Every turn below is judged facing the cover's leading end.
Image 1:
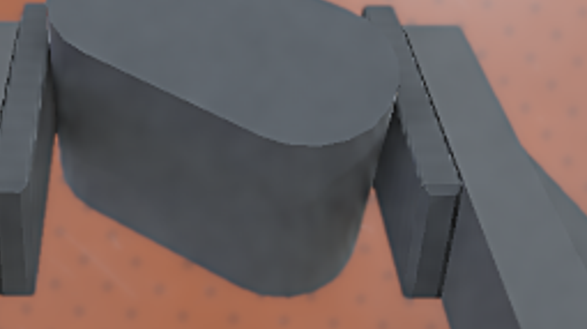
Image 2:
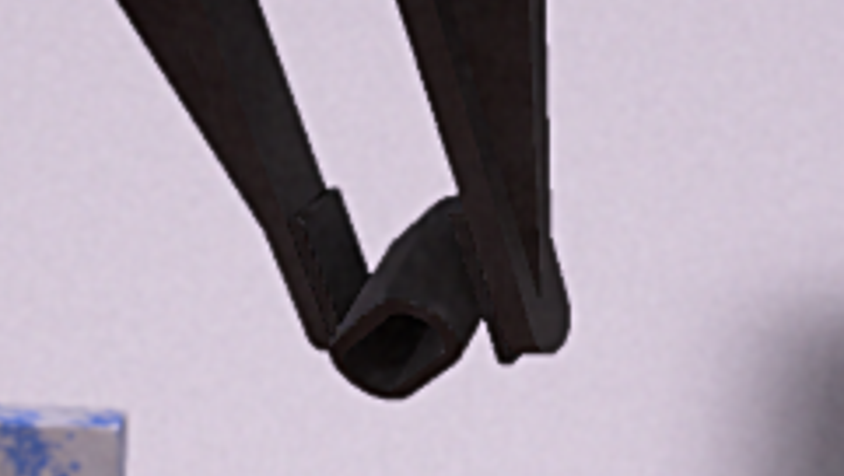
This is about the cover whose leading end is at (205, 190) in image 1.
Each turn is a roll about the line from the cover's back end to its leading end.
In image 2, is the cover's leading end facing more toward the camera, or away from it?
toward

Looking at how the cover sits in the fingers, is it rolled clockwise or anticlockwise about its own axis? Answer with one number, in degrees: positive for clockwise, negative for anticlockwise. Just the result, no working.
-31.2

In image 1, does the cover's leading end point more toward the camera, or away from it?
away
